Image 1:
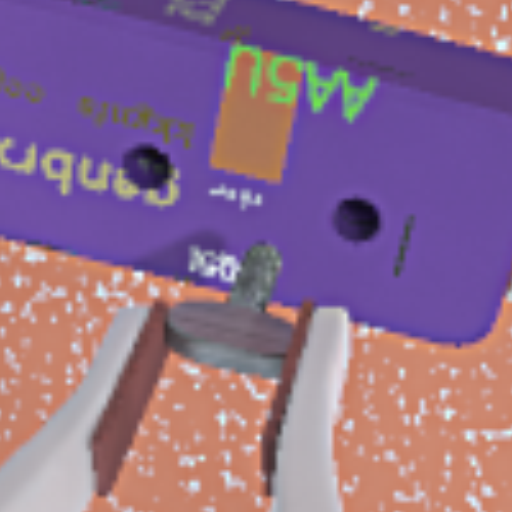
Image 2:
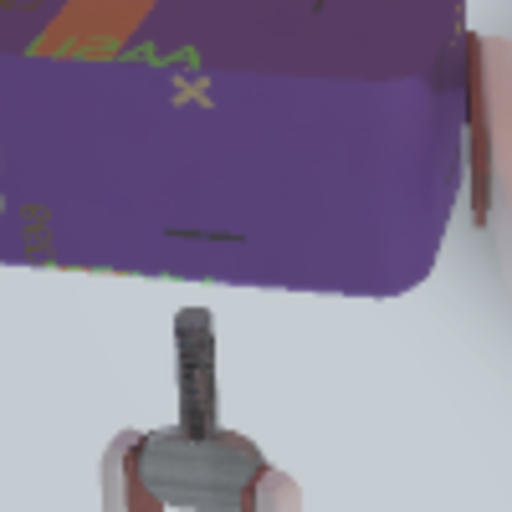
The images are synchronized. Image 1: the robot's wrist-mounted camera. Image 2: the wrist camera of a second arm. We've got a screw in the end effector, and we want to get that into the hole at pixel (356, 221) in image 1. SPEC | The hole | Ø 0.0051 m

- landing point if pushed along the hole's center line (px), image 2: [186, 197]
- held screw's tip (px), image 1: [263, 259]
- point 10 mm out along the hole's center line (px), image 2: [269, 299]
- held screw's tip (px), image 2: [193, 315]
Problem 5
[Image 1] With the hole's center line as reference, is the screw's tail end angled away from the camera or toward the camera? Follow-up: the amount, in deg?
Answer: 0 deg
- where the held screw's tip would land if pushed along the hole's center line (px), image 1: [280, 212]
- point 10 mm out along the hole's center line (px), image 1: [346, 257]
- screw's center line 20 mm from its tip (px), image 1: [233, 343]
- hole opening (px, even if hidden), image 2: [266, 209]
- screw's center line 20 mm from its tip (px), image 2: [202, 480]
